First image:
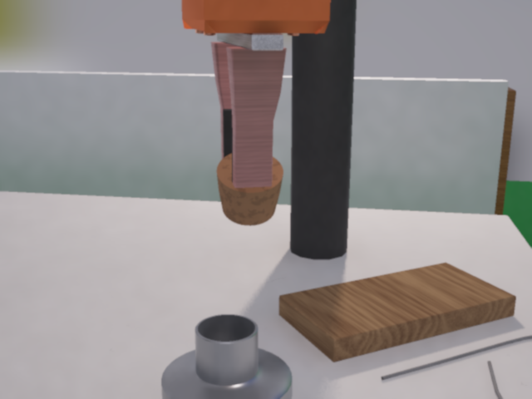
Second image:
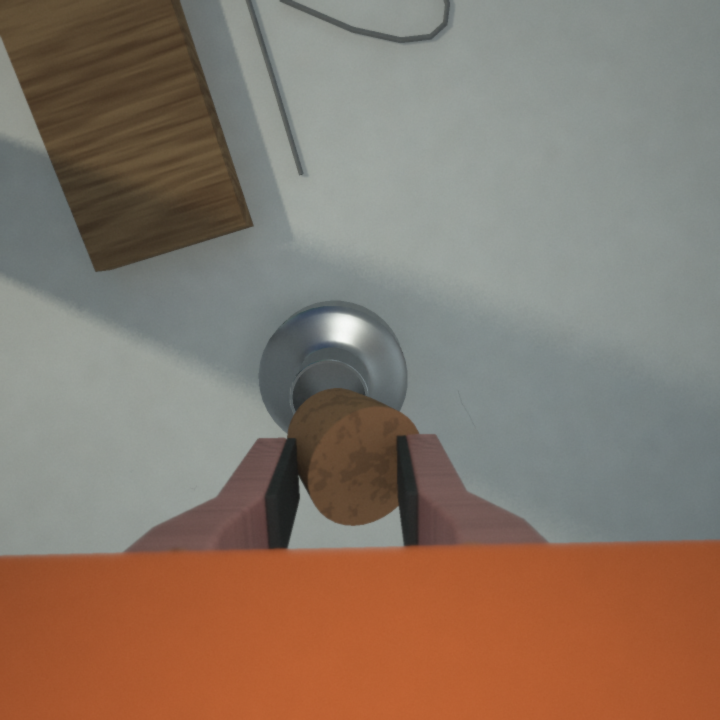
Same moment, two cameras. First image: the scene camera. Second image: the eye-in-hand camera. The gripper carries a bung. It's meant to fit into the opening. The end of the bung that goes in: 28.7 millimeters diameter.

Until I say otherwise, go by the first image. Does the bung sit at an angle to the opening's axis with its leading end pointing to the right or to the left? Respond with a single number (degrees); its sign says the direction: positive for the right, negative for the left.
-1

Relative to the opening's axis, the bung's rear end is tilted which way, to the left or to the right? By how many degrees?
1 deg right

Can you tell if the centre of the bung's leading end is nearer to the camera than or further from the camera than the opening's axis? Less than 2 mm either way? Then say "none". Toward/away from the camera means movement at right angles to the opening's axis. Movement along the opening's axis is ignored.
Nearer

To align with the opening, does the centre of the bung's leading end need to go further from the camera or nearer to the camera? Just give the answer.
Further

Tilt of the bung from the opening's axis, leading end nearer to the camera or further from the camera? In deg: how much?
26 deg further

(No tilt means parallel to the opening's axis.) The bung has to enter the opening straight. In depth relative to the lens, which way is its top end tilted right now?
Toward the lens
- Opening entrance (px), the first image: (226, 327)
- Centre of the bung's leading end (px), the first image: (248, 207)
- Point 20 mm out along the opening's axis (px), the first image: (226, 291)
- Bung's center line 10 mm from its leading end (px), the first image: (249, 191)
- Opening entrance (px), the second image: (329, 398)
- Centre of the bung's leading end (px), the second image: (331, 432)
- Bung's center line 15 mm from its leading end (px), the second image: (354, 454)
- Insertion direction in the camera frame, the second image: [0.01, -0.23, 0.97]
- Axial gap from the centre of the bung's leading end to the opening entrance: 65.3 mm
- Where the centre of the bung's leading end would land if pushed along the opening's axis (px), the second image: (341, 372)
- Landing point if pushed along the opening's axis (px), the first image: (248, 330)

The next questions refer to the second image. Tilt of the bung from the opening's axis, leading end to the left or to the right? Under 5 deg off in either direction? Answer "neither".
Left

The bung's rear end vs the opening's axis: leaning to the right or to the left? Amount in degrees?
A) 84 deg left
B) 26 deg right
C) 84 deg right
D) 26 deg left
B
